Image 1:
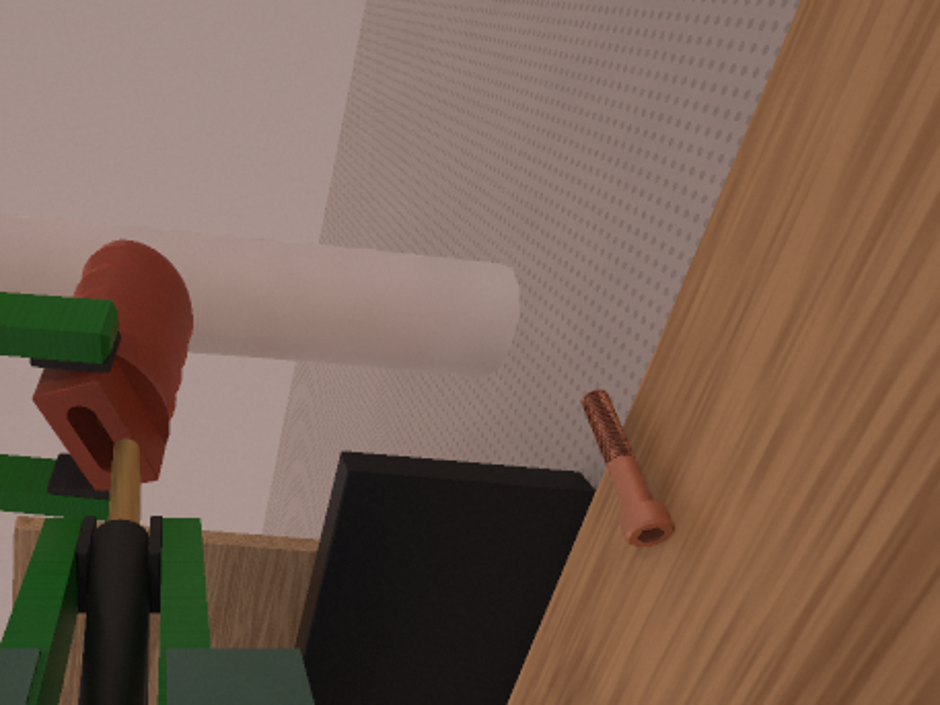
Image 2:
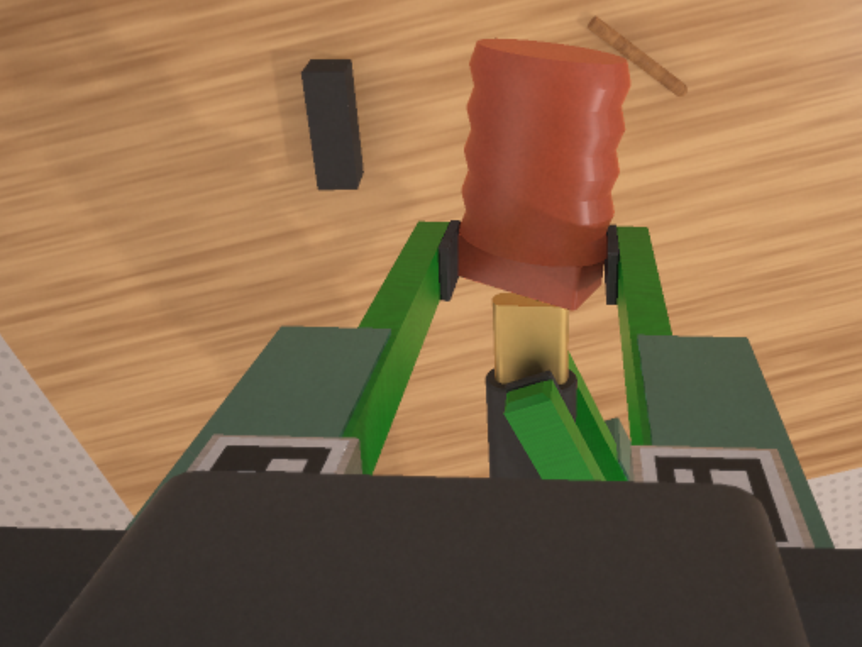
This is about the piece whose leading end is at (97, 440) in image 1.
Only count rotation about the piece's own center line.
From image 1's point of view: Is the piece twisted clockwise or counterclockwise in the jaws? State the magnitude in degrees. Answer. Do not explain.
23° counterclockwise

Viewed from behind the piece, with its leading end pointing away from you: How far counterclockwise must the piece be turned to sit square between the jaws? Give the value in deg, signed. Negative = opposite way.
+23

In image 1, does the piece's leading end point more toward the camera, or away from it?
toward

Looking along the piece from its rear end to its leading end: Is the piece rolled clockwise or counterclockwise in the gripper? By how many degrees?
23° clockwise
